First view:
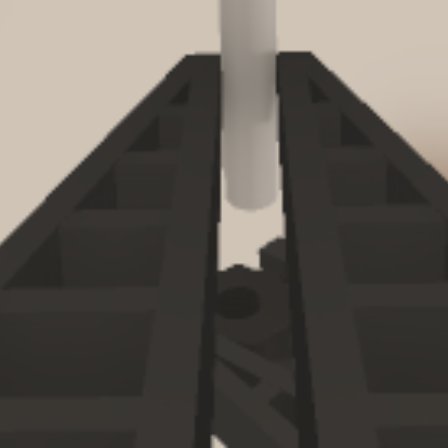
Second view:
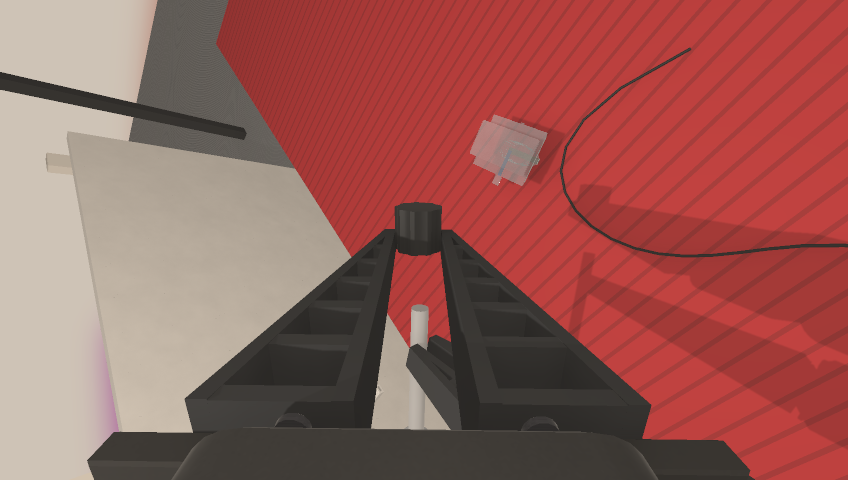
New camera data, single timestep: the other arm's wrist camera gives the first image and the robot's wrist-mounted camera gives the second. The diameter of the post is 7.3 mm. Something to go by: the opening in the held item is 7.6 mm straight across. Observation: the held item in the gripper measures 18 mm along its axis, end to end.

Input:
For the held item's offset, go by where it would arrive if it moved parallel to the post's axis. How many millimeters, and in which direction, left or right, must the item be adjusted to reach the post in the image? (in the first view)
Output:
2.4 mm, right

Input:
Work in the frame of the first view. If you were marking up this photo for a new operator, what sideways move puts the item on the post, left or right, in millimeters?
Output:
Right, 2.4 mm

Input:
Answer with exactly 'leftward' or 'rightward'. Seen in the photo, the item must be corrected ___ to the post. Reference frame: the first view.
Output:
rightward

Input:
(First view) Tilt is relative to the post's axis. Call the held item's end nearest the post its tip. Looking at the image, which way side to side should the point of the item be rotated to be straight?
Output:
Right

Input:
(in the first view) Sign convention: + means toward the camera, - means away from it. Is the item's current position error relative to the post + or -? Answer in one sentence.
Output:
The error is -.

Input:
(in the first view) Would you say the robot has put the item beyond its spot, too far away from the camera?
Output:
Yes

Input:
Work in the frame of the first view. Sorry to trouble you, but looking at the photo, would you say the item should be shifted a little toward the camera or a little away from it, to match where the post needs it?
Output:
toward
